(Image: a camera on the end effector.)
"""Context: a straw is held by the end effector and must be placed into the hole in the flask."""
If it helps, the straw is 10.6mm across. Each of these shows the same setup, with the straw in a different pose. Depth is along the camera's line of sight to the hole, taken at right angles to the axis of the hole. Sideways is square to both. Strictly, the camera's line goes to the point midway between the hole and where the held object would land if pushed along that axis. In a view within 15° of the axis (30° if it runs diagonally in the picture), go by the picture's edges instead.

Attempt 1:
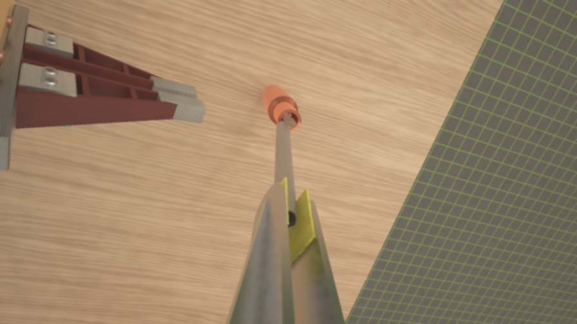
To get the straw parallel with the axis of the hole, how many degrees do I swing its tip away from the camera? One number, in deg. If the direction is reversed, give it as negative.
1

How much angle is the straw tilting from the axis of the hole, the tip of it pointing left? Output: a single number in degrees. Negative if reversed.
-9

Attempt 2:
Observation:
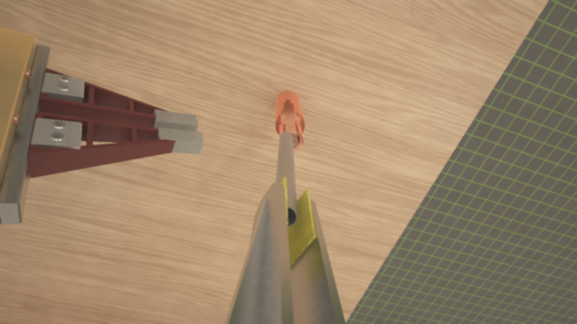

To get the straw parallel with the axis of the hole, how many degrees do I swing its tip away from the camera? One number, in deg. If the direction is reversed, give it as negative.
-5

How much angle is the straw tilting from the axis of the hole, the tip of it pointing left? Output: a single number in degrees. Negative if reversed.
-1

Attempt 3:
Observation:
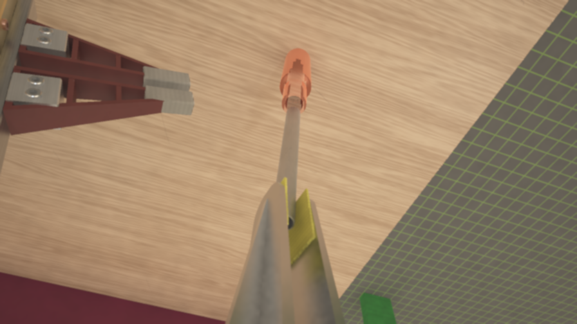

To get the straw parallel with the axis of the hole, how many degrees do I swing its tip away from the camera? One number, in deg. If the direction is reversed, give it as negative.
0

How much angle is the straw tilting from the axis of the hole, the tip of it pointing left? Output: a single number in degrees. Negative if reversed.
0

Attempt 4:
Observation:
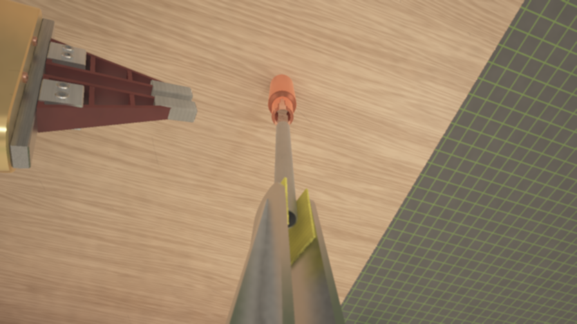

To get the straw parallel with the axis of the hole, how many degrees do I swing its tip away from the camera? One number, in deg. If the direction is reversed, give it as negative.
0

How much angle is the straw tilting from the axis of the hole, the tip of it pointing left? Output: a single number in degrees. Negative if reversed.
0

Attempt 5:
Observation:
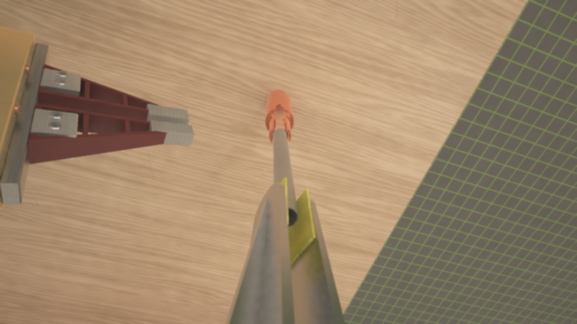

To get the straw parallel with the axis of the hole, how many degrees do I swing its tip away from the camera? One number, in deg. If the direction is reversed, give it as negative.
-2

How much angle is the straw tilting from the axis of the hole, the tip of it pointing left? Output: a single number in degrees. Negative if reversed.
1
